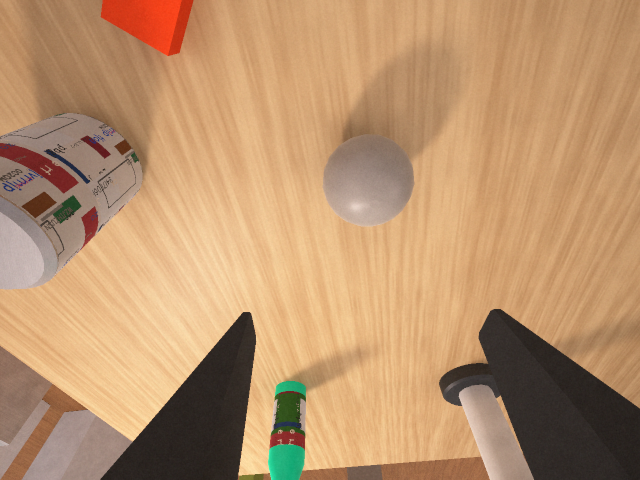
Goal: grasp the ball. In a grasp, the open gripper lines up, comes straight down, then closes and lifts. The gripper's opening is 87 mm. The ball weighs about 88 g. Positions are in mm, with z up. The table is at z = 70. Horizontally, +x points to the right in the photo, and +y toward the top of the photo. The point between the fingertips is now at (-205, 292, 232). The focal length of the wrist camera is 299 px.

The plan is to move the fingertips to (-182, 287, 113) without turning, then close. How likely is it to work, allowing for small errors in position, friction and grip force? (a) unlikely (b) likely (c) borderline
c
